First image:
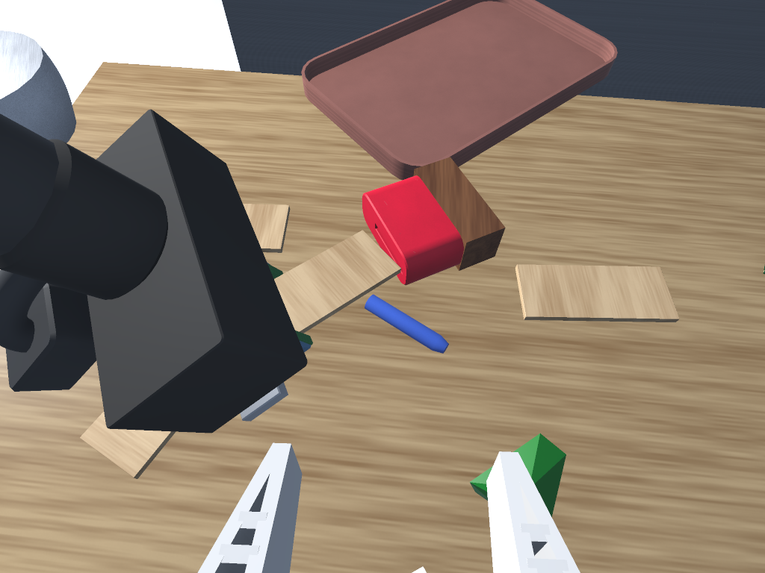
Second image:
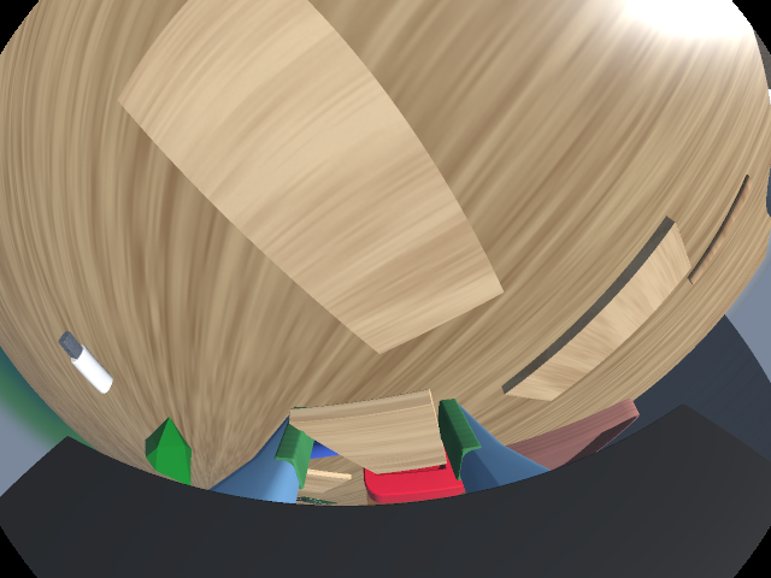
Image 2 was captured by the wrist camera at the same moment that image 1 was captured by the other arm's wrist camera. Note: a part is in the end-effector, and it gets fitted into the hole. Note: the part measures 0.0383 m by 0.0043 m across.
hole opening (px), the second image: [410, 468]
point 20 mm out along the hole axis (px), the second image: [413, 458]
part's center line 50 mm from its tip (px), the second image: [391, 446]
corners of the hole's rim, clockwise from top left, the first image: [375, 223], [402, 269], [401, 273], [375, 228]
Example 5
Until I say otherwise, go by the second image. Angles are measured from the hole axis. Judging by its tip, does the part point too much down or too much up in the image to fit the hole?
up
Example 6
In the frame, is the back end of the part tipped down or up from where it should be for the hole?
down
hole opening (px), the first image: [388, 248]
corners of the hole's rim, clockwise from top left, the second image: [374, 466], [444, 460], [445, 468], [374, 474]
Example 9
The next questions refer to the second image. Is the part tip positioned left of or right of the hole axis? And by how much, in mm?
0.0 mm
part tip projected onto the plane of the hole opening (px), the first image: [388, 248]
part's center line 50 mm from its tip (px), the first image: [315, 289]
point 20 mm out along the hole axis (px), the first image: [359, 258]
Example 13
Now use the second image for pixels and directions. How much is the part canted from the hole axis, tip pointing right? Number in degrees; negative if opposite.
13
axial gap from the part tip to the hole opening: 4.8 mm
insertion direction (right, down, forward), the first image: [0.91, -0.36, 0.23]
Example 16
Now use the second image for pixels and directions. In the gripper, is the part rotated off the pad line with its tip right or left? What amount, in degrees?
right, 14 degrees
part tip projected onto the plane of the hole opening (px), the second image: [410, 468]
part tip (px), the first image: [381, 250]
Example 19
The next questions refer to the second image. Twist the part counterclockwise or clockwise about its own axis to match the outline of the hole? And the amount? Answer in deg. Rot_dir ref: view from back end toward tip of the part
clockwise, 1 degree
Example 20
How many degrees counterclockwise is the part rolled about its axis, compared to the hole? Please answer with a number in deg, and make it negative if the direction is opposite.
1
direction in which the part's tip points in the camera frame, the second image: [0.23, 0.69, 0.69]
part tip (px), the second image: [410, 466]
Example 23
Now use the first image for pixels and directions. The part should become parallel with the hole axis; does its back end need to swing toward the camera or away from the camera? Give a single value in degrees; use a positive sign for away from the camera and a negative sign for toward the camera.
11
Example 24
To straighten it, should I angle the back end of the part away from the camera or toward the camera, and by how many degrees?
Away from the camera, 11 degrees
